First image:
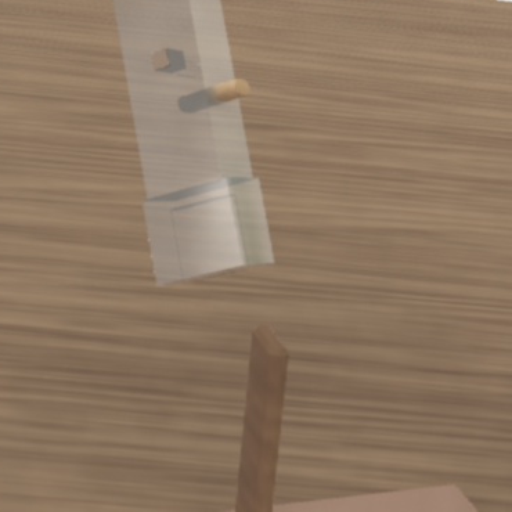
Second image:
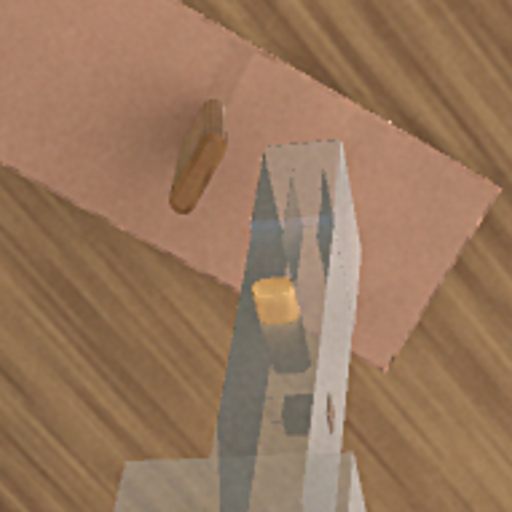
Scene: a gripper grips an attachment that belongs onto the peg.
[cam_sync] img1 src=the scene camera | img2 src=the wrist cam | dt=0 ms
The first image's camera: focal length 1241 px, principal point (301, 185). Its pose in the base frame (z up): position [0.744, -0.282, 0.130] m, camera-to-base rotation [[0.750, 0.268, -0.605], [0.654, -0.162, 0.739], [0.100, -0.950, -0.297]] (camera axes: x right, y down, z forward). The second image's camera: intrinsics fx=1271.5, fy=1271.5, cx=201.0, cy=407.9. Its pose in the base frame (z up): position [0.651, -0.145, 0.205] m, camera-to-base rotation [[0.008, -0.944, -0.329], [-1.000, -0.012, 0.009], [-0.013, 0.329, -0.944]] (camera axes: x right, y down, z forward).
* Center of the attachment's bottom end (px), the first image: (215, 275)
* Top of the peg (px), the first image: (271, 336)
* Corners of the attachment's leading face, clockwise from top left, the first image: (155, 287), (244, 266), (276, 264), (189, 284)
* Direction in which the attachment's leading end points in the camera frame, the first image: [0.18, 0.98, -0.12]
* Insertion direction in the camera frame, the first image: [-0.10, 0.95, 0.30]
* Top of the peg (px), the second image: (197, 175)
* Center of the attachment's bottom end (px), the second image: (314, 200)
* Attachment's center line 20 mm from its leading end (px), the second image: (297, 321)
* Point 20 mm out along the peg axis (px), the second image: (194, 203)
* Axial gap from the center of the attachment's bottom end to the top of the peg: 13.4 mm
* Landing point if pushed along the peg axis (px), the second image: (306, 181)
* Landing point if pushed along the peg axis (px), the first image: (208, 357)
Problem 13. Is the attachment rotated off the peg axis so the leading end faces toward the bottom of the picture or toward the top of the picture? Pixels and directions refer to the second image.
Up
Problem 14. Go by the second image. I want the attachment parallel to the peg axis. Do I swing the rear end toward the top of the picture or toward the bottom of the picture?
Up
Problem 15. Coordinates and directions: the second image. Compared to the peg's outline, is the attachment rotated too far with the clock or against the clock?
against
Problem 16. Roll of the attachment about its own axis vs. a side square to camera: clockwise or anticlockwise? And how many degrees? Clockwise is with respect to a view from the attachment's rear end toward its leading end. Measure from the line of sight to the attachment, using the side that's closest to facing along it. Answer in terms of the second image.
15 degrees anticlockwise
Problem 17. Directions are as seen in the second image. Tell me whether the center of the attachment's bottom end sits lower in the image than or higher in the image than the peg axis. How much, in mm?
0.7 mm lower
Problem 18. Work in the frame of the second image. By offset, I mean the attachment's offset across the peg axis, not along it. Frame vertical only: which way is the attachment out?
Toward the bottom
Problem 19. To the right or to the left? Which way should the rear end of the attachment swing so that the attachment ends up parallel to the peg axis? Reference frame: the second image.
Right
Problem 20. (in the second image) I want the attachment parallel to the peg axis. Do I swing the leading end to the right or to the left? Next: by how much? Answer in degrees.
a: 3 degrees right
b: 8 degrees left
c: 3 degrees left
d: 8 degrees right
b
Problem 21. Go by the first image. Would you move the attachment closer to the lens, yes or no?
No
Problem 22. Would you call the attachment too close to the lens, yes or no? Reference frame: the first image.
Yes
